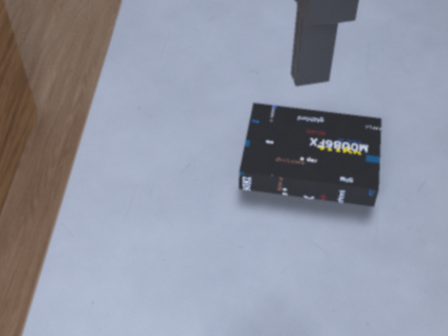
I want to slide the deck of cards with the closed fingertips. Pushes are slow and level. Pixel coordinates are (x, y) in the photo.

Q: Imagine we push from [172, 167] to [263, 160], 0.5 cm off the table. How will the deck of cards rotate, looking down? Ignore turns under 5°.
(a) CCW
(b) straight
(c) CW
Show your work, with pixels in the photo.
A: In the photo, it goes mostly right.
The center of mass is at [311, 152].
The push's line passes through the center of mass.
Pushing right, through the center of mass, slides it with almost no turn.
Answer: b
